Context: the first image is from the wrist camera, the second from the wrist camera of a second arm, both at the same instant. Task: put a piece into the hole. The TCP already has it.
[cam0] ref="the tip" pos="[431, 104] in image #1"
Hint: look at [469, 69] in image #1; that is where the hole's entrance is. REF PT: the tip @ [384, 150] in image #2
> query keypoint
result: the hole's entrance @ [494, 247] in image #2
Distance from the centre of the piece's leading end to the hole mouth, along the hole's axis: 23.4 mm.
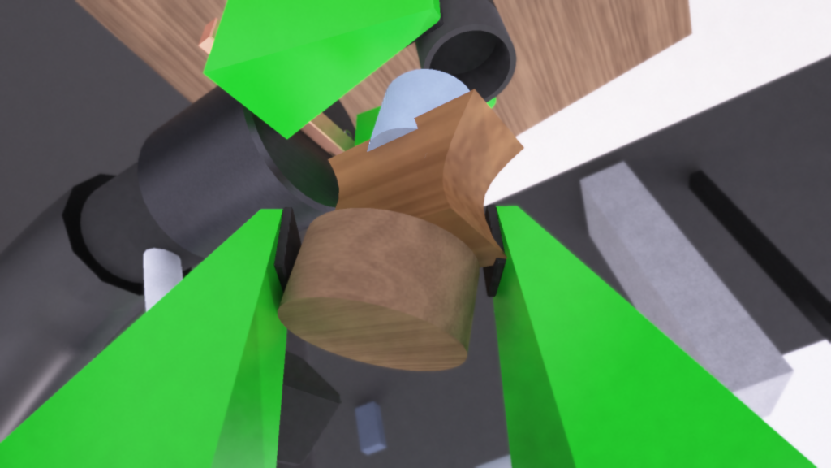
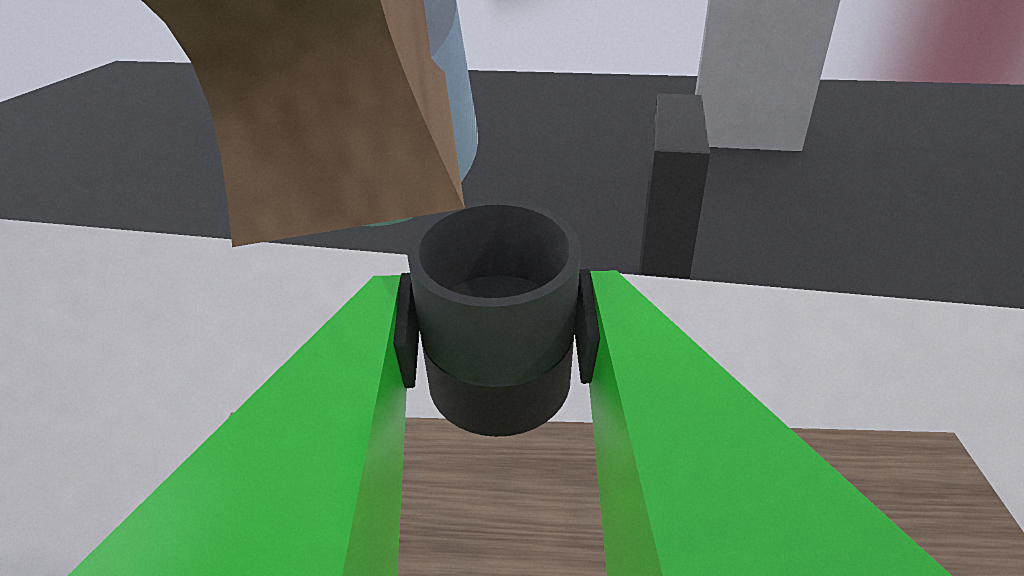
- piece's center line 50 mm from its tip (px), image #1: [388, 274]
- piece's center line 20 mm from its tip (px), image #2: [333, 14]
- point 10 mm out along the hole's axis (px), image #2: [492, 195]
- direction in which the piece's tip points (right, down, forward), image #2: [0.07, 0.47, 0.88]
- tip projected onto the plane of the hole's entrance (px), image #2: [407, 287]
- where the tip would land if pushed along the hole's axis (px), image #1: [419, 55]

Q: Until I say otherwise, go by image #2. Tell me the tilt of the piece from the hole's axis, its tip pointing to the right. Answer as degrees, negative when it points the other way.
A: 5.7

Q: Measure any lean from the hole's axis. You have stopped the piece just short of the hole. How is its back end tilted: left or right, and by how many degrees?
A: Left, 5.7°

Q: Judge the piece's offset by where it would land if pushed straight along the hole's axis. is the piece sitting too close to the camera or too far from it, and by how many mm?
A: too close to the camera, 7.9 mm

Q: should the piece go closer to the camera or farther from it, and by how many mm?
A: farther from the camera, 7.9 mm

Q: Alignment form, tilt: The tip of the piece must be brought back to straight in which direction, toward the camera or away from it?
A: The tip must be brought back 19.3° toward the camera.

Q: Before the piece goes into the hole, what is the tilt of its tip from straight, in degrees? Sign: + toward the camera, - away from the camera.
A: -19.3°

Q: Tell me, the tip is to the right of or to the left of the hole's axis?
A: left

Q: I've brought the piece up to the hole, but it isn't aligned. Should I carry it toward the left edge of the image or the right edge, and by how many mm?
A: The right edge, 14.3 mm

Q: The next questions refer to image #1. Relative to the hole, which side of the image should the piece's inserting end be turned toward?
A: Left

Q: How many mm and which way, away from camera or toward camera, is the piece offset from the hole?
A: 9.9 mm toward the camera.

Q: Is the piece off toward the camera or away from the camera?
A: toward the camera
